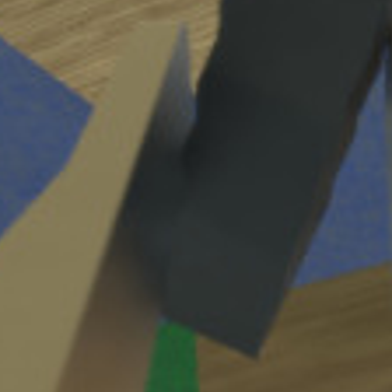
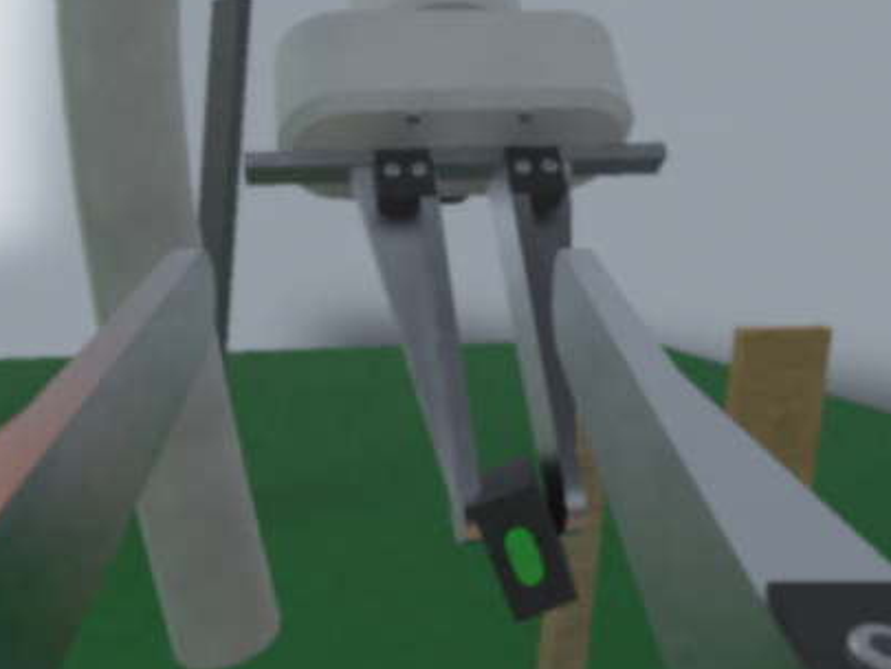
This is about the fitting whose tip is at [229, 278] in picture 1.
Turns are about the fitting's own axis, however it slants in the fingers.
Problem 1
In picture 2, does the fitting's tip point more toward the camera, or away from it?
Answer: toward

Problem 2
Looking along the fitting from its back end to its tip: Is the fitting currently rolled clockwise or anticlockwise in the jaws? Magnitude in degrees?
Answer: 19° clockwise

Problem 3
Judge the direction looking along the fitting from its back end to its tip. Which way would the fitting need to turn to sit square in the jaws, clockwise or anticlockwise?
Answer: anticlockwise

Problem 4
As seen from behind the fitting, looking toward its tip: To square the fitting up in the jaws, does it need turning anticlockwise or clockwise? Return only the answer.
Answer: anticlockwise

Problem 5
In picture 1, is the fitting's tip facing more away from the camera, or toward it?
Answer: away
